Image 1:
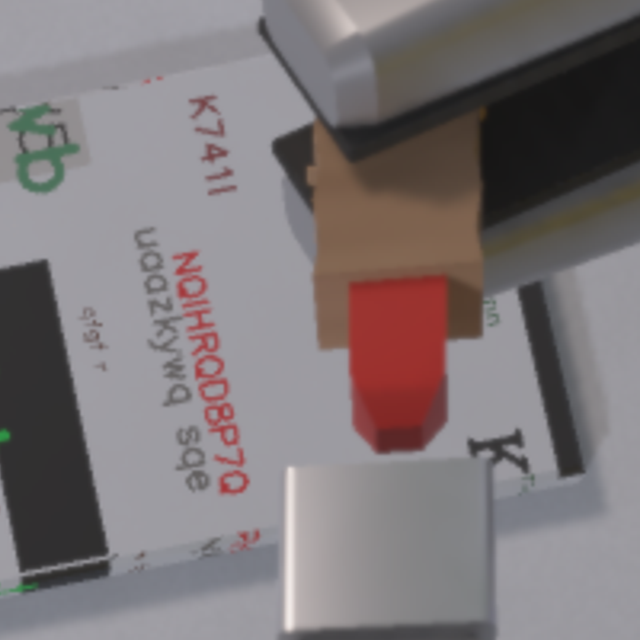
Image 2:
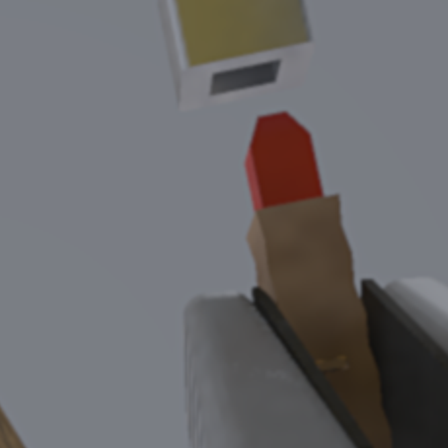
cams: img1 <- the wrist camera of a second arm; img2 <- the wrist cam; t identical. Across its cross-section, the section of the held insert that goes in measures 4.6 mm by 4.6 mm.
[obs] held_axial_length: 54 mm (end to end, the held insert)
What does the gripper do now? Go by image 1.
Shift the held insert 0.7 mm to the left and 1.2 mm away from the viewer. Then guide it straight in.

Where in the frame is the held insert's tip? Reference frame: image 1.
(399,440)

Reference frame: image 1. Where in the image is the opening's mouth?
(385,519)

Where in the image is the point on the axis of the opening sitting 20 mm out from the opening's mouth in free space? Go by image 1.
(384,186)

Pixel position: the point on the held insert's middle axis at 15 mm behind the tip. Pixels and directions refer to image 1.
(397,190)

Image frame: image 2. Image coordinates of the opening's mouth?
(244,77)

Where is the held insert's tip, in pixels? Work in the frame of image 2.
(270,118)

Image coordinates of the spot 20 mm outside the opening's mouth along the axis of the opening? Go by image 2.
(297,328)

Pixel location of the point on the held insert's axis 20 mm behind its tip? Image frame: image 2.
(324,371)

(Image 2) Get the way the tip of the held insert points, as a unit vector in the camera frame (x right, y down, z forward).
[-0.18, -0.98, 0.13]

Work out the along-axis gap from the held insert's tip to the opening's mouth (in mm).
3.7 mm

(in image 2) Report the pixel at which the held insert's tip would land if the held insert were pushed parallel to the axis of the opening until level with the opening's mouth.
(260,71)

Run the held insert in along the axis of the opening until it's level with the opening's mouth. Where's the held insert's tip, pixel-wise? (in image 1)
(399,505)
